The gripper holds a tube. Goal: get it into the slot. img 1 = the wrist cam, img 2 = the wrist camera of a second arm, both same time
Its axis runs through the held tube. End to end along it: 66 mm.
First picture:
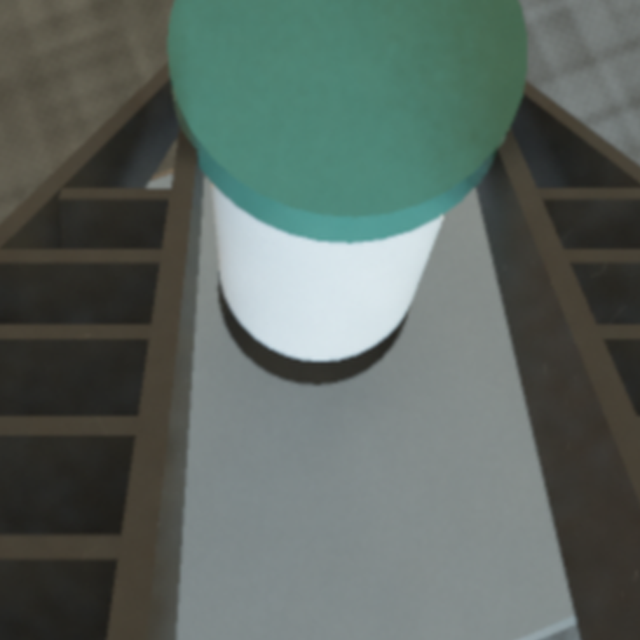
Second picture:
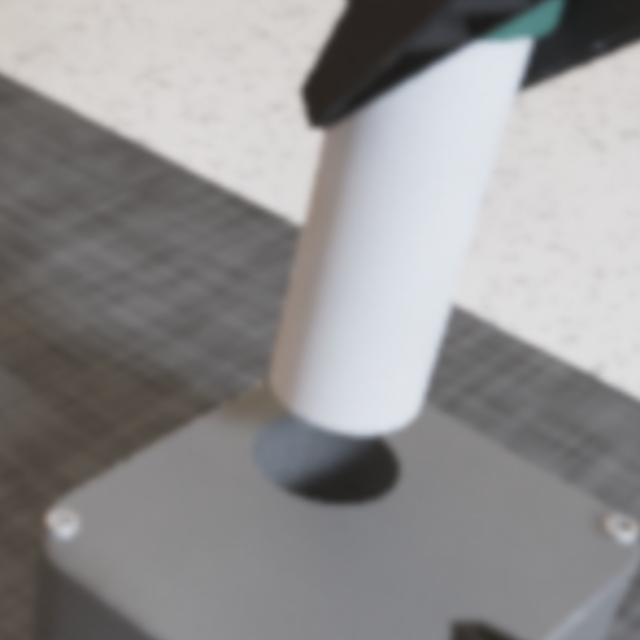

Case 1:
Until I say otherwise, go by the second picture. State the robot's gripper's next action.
It's lined up and straight, so guide it straight in.
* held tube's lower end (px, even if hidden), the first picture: (318, 261)
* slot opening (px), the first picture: (314, 287)
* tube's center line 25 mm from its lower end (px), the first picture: (326, 198)
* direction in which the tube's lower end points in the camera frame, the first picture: [0.00, 0.38, 0.92]
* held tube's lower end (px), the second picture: (343, 392)
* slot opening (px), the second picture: (325, 457)
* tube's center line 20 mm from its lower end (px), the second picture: (374, 274)
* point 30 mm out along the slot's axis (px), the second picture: (370, 289)
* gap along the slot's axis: 12.3 mm
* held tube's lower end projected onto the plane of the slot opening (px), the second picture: (326, 457)
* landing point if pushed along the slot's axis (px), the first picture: (315, 287)
